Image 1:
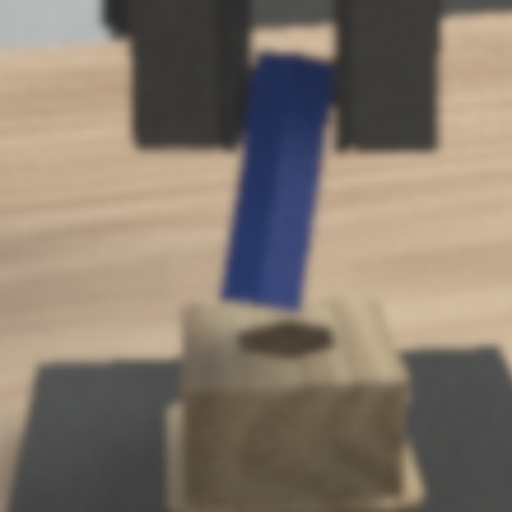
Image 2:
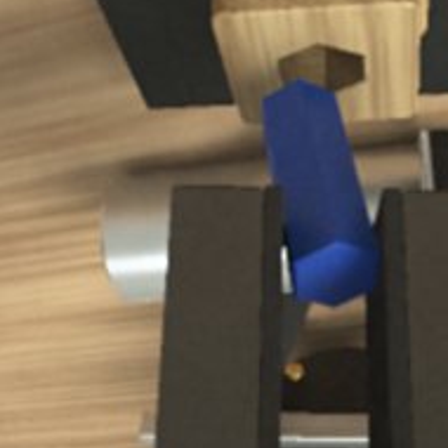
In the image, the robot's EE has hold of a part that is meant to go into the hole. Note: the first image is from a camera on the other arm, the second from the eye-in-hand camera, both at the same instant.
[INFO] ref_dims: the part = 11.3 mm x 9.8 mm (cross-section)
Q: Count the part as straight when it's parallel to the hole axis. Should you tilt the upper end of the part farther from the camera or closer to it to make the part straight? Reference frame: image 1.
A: closer

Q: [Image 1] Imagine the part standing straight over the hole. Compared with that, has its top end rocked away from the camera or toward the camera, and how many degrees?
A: Away from the camera, 20.7 degrees.

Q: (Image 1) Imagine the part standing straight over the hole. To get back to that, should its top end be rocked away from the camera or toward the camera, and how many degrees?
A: Toward the camera, 20.7 degrees.

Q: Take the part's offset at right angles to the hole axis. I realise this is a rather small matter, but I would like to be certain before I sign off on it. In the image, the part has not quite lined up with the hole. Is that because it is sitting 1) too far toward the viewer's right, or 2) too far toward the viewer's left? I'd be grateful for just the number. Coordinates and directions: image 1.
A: 2

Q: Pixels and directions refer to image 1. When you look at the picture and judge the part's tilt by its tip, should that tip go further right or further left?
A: The tip should go further right.

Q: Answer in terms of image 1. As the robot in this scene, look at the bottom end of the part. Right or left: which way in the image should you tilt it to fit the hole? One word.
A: right

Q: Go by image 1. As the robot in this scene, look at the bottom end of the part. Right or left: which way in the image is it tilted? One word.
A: left

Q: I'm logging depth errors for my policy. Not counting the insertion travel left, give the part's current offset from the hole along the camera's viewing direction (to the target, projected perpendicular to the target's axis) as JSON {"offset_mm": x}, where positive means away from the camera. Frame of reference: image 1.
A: {"offset_mm": -2.0}

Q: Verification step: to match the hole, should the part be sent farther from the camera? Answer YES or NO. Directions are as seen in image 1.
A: YES

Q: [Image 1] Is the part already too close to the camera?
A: Yes
